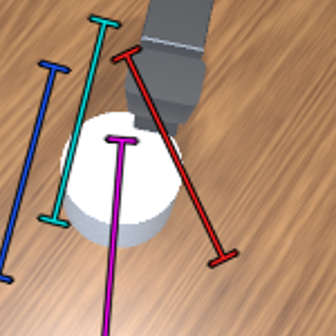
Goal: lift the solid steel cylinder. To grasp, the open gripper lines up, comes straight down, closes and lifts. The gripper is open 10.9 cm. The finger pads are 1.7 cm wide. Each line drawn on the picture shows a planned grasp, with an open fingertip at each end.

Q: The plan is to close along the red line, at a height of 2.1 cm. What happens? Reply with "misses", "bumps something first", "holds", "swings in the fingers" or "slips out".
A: slips out
